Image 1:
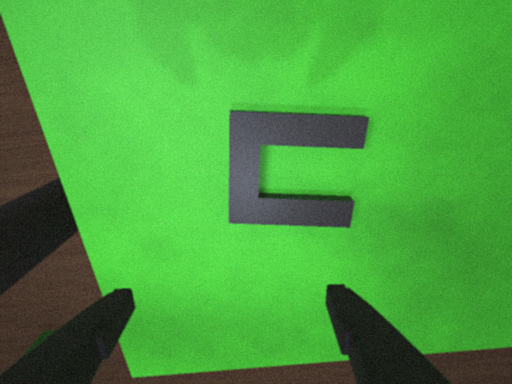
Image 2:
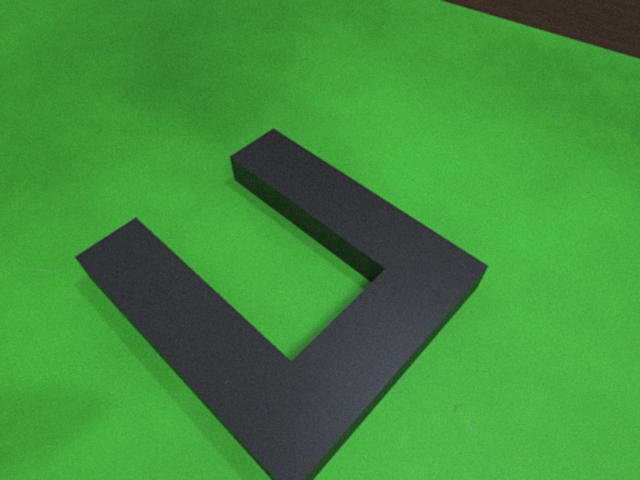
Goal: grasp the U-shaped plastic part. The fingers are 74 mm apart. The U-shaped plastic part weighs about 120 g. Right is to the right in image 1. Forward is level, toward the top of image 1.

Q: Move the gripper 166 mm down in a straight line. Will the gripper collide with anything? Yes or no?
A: No
